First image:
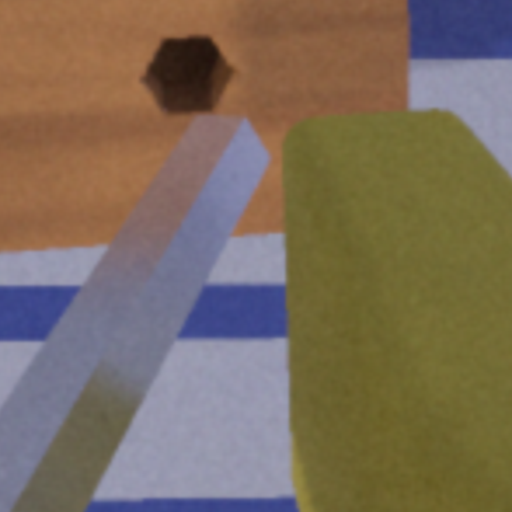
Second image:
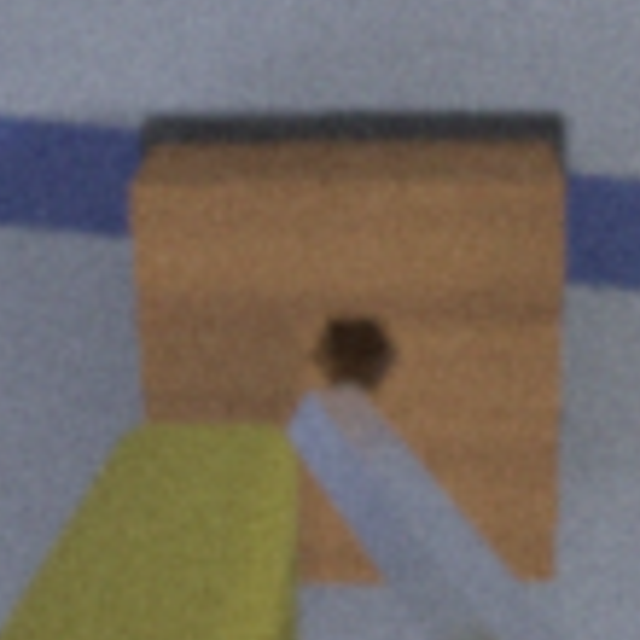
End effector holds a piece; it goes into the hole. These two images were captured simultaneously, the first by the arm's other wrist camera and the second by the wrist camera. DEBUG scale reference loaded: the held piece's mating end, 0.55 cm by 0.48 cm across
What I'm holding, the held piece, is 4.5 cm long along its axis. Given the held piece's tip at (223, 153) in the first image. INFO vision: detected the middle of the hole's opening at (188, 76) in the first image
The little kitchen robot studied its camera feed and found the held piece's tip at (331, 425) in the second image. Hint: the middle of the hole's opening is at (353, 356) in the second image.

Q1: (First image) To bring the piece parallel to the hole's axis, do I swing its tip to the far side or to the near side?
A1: near side

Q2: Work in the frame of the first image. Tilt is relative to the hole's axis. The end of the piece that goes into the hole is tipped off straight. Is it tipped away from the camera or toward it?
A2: away

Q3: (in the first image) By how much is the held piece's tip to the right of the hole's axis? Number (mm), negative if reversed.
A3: 0.9

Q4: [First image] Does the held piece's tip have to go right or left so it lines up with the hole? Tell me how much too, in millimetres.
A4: left, 0.9 mm

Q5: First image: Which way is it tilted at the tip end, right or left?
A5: right

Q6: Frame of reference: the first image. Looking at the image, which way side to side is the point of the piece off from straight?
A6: Right
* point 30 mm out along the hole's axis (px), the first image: (242, 295)
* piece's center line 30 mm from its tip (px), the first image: (66, 416)
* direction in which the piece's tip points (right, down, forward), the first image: [0.31, -0.31, 0.90]
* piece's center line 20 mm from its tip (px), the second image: (447, 580)
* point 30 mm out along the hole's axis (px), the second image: (335, 557)
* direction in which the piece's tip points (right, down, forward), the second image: [-0.31, -0.33, 0.89]
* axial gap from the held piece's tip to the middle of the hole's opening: 12.6 mm
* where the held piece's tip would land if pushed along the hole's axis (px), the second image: (339, 354)
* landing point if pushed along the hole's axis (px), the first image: (203, 76)
